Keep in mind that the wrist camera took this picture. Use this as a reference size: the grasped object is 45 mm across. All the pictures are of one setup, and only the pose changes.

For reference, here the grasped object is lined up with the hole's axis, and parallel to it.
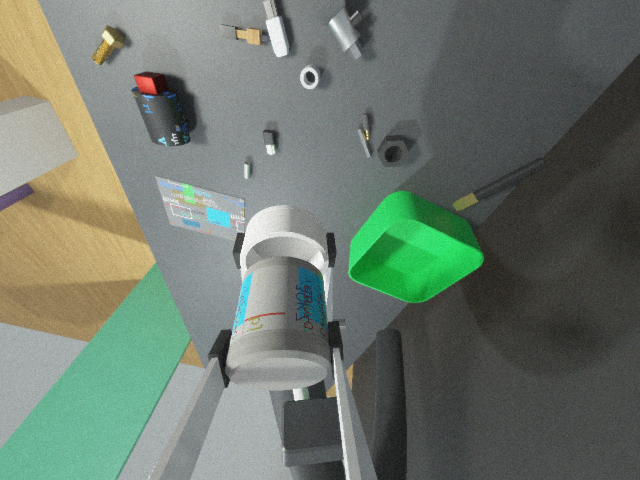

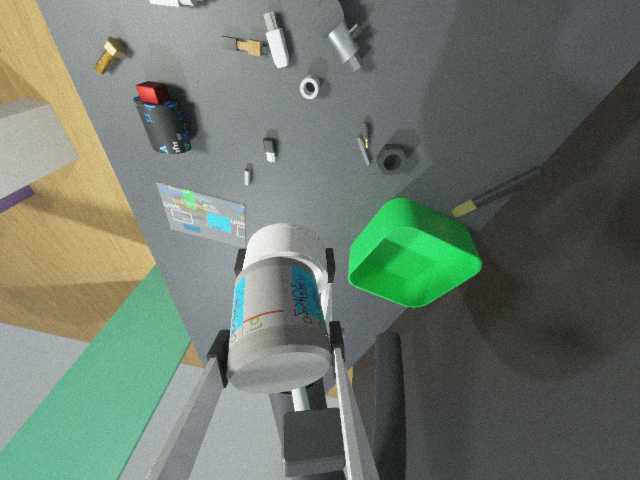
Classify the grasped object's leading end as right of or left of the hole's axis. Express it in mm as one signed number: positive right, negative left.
-5.3

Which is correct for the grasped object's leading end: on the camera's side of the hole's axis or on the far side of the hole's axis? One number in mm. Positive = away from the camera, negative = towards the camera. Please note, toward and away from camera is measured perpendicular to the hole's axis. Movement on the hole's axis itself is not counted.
-8.1
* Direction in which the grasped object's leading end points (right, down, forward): [-0.18, -0.65, 0.74]
